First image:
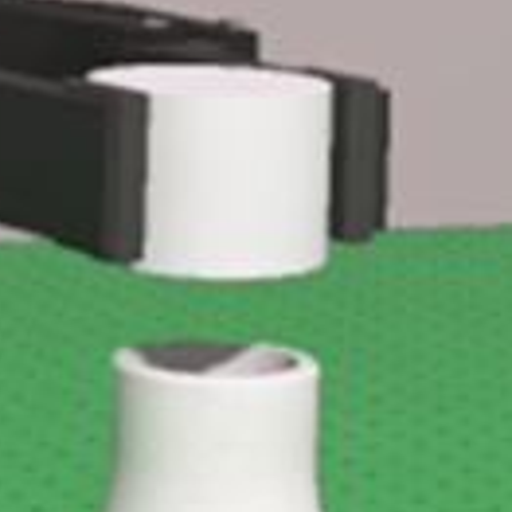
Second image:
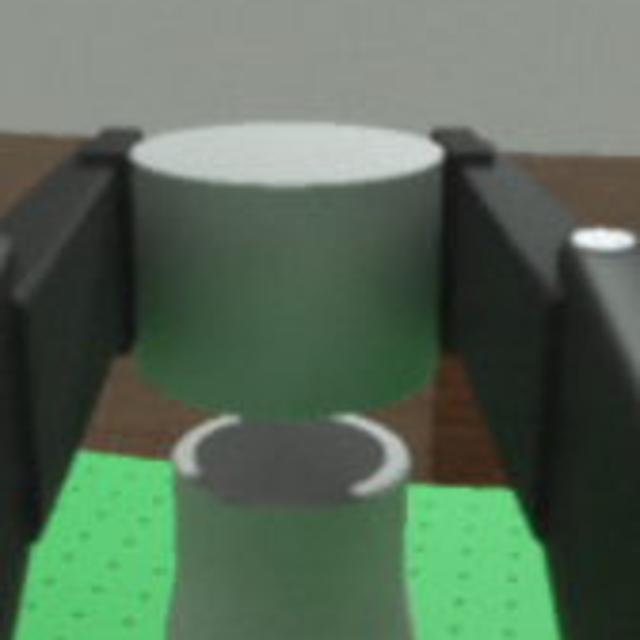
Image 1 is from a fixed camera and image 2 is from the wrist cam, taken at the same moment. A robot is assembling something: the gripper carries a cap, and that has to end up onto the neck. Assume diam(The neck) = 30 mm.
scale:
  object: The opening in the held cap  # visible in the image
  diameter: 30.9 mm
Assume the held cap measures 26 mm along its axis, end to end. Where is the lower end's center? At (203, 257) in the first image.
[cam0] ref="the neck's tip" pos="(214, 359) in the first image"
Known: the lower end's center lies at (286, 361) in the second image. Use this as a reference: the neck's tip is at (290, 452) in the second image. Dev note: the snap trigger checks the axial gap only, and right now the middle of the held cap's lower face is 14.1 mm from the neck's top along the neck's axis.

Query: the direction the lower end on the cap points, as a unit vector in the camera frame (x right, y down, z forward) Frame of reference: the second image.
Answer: [0.00, 0.99, 0.12]

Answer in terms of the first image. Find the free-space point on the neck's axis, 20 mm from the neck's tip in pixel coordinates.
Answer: (219, 221)

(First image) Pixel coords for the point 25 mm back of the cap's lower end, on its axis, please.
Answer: (209, 86)

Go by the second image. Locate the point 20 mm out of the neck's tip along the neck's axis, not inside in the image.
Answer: (290, 304)

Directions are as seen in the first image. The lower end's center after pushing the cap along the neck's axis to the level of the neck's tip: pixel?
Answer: (200, 353)

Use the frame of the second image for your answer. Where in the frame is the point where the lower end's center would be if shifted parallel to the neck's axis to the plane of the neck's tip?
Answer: (286, 467)

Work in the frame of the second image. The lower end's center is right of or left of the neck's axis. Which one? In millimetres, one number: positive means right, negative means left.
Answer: -0.4

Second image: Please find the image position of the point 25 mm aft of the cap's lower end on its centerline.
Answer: (286, 157)

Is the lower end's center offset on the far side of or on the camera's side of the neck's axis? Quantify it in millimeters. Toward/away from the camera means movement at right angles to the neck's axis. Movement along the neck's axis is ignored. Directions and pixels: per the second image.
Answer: Camera's side, 4.2 mm

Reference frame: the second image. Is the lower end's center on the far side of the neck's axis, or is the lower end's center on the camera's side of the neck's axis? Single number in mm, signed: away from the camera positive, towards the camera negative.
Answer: -4.2
